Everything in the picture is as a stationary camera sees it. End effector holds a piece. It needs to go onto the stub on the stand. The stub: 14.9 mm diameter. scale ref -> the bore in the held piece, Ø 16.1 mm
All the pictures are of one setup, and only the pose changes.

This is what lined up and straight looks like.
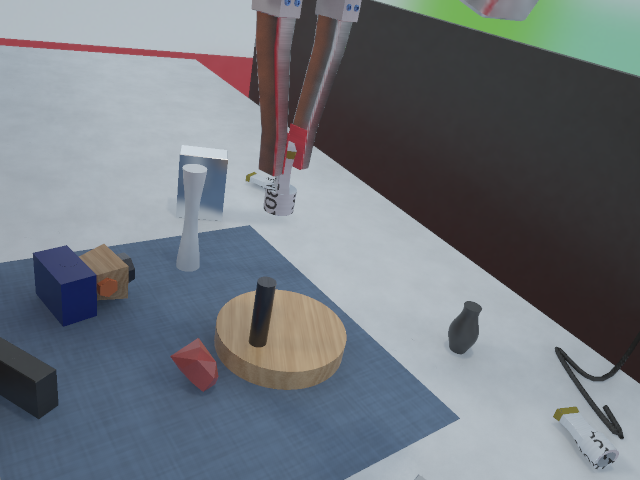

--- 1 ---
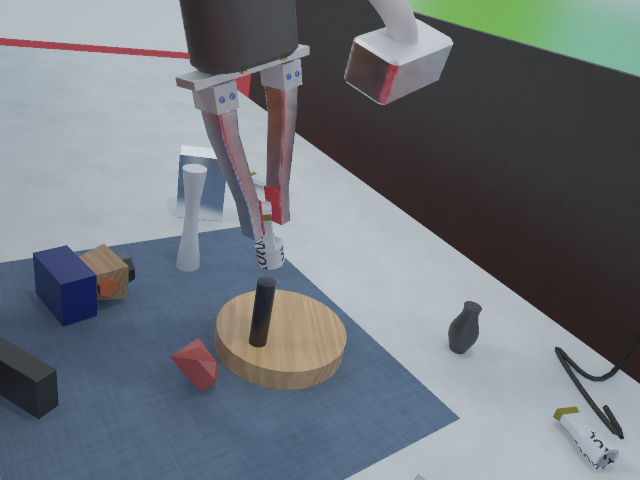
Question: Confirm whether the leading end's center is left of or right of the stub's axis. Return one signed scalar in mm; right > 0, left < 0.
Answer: 0.7

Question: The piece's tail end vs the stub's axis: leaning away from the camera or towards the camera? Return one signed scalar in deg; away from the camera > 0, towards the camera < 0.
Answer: -5

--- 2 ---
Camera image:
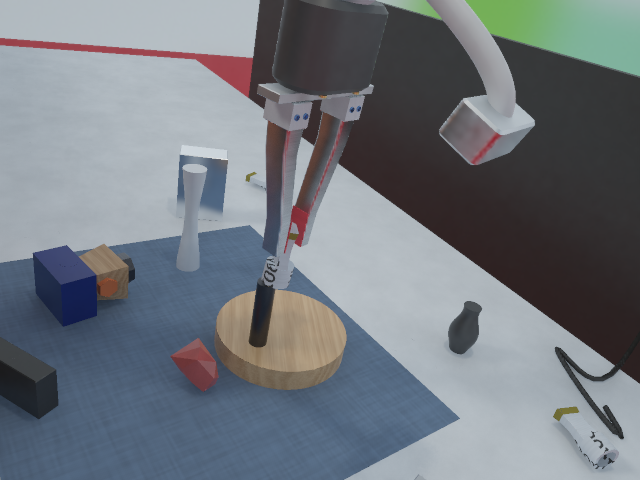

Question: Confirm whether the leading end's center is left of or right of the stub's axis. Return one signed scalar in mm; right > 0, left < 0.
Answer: 6.2

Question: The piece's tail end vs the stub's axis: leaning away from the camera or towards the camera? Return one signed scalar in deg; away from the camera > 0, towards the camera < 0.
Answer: 2

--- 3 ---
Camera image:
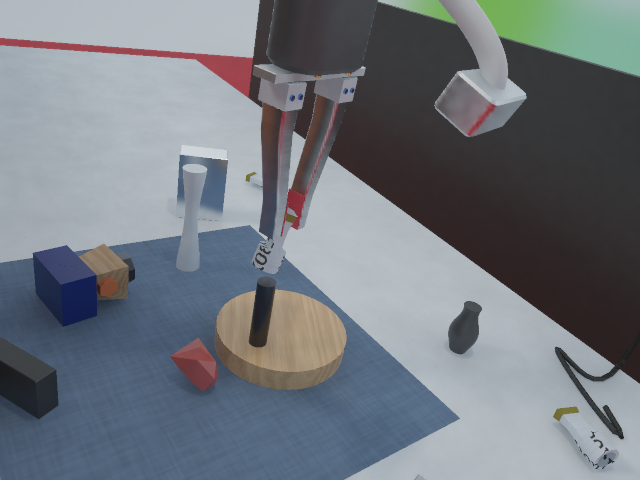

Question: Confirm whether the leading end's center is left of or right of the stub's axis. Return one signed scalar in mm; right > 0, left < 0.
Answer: -3.6

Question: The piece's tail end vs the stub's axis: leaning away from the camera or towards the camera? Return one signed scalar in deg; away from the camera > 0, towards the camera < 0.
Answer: 11

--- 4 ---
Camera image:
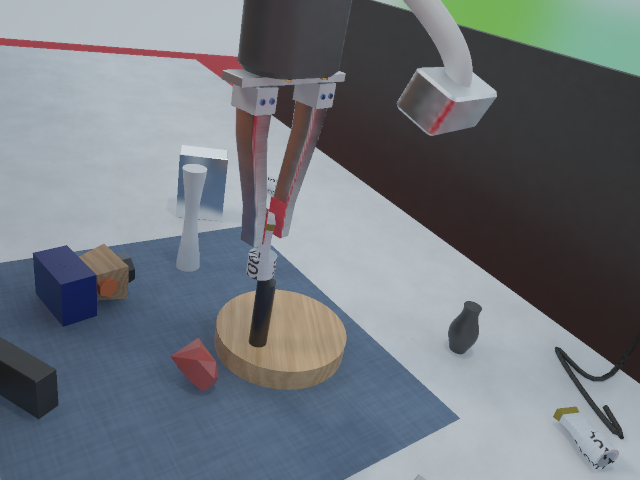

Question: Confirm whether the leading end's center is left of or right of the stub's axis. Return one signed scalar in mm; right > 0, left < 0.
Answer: -6.1

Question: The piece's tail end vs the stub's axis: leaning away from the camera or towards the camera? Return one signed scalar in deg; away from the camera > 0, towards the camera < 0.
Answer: 0

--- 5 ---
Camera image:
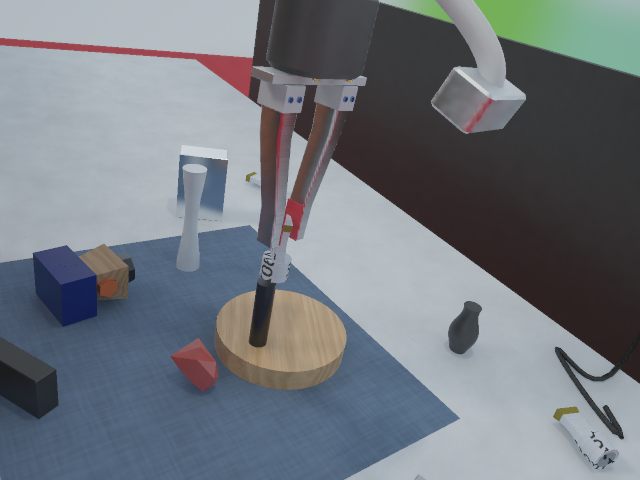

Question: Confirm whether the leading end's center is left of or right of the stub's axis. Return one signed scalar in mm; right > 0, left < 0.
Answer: 4.3

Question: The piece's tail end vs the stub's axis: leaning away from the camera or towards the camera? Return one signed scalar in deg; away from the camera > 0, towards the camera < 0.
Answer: 3

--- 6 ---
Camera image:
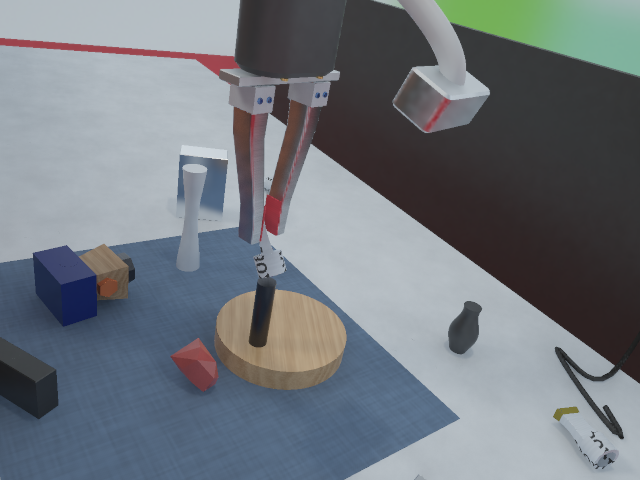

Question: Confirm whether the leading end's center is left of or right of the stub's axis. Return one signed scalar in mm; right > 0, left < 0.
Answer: 3.6

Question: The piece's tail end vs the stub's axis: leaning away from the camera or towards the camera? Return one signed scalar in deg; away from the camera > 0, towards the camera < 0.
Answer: 24

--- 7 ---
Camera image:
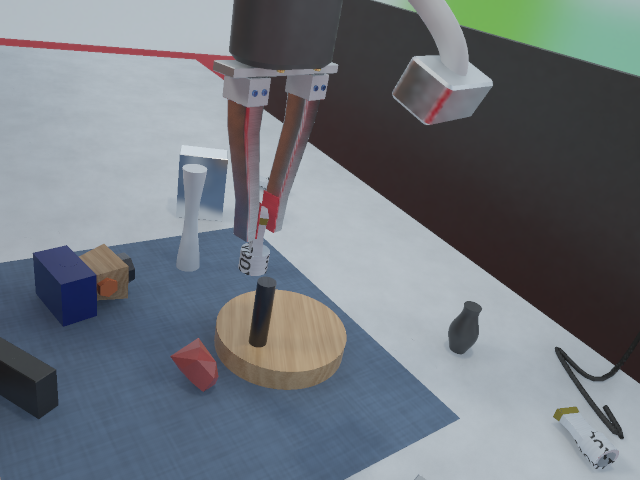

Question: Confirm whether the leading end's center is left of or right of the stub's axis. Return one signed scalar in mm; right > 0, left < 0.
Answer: -12.3

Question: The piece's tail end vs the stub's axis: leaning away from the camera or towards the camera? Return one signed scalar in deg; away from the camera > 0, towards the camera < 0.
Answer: 1
